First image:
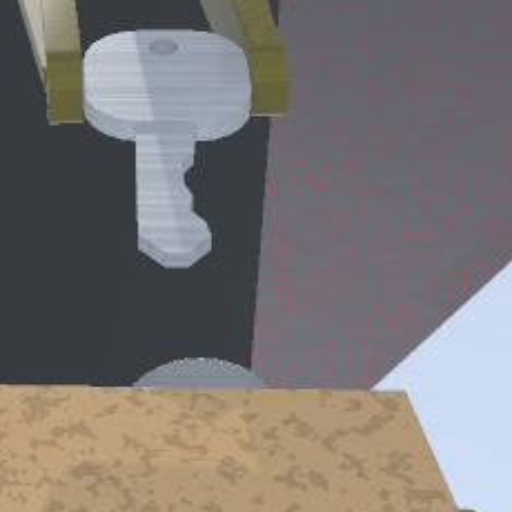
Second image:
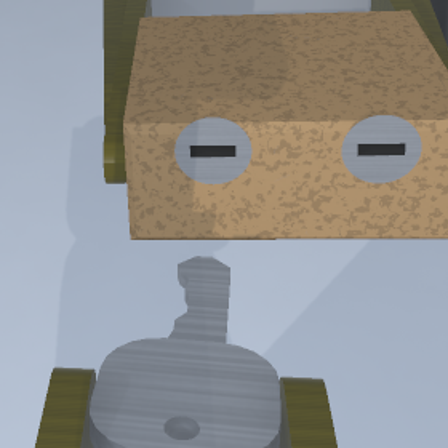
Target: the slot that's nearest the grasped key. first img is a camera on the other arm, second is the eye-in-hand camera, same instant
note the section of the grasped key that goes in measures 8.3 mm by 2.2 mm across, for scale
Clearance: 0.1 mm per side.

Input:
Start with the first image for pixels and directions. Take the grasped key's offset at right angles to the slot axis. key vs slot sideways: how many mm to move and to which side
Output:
1 mm, left
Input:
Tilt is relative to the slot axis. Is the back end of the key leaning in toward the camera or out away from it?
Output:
toward
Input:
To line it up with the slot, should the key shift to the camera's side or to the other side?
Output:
the camera's side
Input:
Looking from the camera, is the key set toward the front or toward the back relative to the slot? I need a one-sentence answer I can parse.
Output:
It is set toward the back.
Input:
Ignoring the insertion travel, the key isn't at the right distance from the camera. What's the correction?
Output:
Bring it closer to the camera.
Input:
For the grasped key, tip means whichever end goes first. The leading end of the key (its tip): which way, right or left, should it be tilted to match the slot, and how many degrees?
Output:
Right, 6°
